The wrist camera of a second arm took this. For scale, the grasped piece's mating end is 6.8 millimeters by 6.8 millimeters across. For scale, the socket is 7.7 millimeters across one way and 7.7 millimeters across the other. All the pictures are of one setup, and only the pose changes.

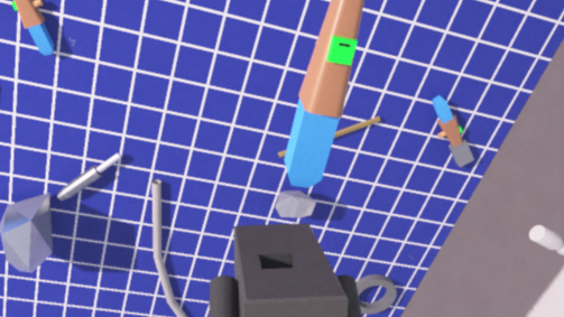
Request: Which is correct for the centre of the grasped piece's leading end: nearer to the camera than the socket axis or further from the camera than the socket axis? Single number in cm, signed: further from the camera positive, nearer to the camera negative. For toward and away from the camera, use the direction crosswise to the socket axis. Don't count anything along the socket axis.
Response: -0.10

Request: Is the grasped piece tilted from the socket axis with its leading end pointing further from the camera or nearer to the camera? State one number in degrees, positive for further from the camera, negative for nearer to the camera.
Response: 11

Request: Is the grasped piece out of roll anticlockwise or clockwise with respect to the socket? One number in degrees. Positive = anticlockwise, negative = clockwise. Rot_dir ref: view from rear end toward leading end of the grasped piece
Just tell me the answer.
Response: 0

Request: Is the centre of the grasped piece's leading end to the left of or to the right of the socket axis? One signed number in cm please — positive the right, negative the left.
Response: 0.43
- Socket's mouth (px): [277, 260]
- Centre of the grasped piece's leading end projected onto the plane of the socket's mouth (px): [297, 263]

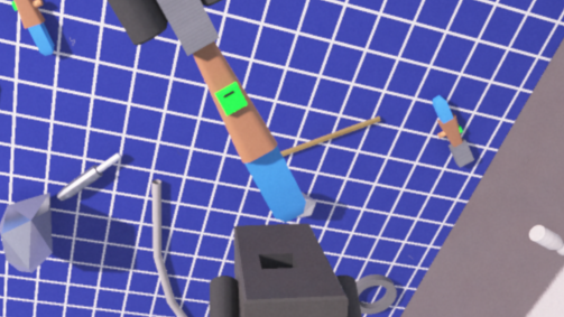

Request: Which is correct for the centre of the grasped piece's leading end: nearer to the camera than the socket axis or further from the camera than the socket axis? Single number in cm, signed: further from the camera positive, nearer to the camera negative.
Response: -0.43

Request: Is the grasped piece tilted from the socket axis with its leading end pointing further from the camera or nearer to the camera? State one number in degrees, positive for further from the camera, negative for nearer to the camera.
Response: 14

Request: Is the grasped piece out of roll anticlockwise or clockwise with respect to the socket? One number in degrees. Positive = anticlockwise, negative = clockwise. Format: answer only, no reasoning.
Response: 4

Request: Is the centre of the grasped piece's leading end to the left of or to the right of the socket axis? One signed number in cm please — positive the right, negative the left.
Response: 0.29
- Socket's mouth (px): [277, 260]
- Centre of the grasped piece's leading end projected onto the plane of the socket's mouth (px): [291, 269]

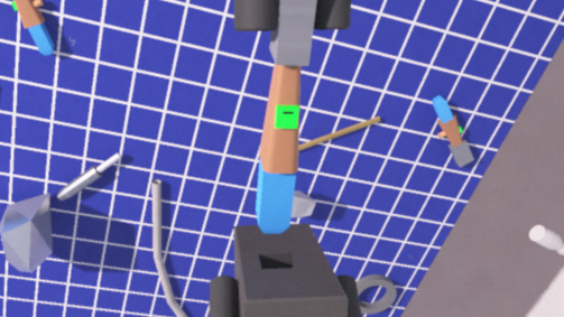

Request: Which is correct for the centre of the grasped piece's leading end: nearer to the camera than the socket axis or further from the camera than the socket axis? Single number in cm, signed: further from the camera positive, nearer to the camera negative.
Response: 0.50

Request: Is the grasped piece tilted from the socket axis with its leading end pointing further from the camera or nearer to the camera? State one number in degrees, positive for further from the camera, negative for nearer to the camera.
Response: 13

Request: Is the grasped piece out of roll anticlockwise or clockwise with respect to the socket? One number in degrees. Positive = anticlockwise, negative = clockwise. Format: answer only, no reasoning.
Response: 1

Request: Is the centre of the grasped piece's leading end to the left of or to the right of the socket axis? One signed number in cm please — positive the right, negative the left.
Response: -0.14
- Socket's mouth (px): [277, 260]
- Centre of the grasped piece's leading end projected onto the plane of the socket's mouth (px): [271, 251]

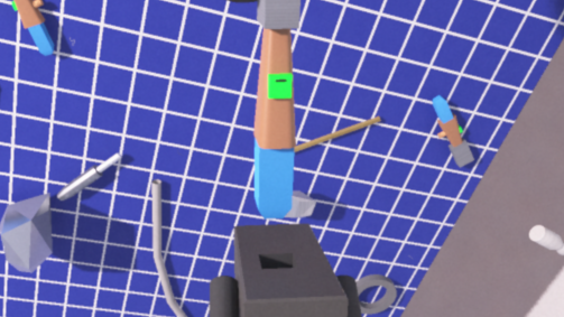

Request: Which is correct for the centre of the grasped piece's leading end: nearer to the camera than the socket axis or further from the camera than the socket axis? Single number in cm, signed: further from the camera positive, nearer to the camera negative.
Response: -0.05

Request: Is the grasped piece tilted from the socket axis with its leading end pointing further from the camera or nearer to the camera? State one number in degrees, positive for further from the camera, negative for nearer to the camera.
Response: 8

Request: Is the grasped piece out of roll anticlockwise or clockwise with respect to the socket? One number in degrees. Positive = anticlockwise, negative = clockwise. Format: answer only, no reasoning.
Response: 2

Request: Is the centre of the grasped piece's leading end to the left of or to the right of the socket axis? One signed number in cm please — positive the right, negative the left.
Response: -0.12
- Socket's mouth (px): [277, 260]
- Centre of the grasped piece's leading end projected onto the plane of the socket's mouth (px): [272, 261]

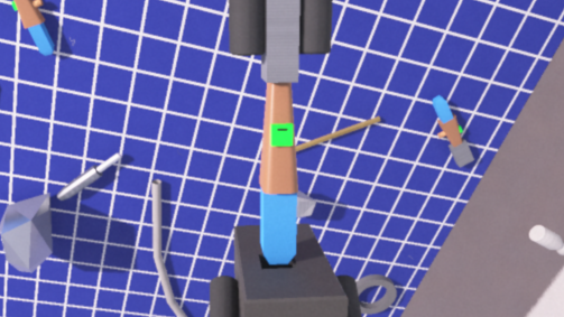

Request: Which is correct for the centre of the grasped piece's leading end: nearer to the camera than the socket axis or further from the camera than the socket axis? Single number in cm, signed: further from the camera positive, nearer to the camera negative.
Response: 0.00

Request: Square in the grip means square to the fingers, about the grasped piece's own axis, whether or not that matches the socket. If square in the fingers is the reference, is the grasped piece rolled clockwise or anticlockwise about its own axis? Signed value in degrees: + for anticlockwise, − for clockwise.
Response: 0

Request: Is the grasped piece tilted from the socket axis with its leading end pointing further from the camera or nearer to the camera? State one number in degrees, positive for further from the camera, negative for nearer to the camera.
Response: 0

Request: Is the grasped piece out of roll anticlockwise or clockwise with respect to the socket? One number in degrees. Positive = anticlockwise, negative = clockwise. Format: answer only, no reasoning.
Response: 0

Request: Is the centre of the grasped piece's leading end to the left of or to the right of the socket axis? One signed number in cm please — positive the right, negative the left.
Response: 0.00
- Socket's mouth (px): [277, 260]
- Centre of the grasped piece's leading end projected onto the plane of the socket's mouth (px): [277, 260]

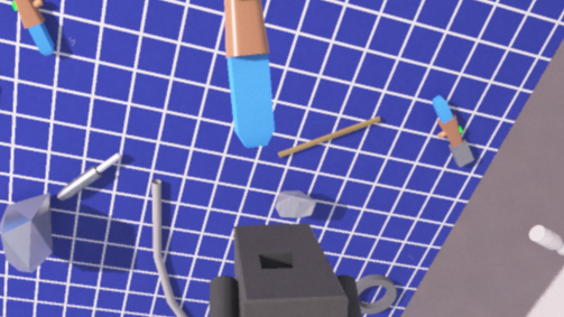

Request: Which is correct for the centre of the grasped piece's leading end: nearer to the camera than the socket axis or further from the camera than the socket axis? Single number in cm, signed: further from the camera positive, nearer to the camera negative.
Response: -0.54

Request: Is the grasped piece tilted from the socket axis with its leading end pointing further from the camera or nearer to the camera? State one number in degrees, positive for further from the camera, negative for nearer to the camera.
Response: -4

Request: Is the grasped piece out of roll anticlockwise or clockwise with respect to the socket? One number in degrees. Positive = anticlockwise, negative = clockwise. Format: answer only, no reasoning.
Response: 4

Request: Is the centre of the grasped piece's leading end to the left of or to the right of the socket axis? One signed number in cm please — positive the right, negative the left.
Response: -0.46
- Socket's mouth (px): [277, 260]
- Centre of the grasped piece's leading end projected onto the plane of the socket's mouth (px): [256, 271]

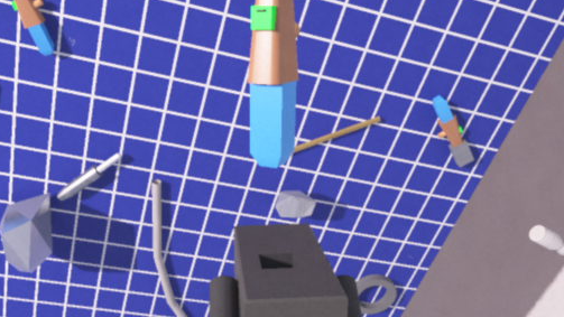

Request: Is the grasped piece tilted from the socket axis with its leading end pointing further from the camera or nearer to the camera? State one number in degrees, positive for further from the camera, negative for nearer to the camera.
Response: 0

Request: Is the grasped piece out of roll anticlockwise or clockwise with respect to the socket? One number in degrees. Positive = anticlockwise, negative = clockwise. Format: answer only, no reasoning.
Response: -32

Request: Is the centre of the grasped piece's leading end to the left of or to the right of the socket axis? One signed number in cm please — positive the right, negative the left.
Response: -0.13
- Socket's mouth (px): [277, 260]
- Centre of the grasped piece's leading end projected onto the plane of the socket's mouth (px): [271, 260]

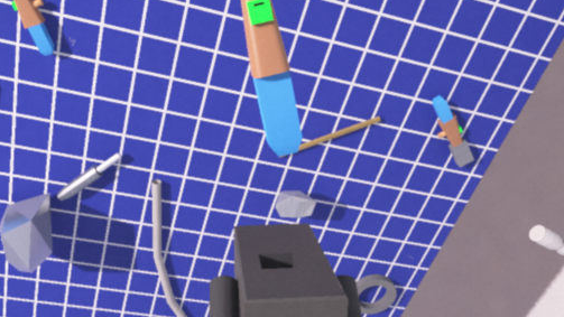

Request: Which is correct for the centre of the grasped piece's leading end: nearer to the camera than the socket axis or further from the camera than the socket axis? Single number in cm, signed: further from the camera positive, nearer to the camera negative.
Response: 0.32

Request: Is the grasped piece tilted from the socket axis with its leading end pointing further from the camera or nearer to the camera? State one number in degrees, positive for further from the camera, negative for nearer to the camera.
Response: 2

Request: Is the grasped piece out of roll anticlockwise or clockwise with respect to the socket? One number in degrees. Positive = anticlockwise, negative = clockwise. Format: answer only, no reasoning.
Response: -1

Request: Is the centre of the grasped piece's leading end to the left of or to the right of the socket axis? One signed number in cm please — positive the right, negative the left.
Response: 0.17
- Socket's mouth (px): [277, 260]
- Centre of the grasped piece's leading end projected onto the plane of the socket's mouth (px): [285, 255]
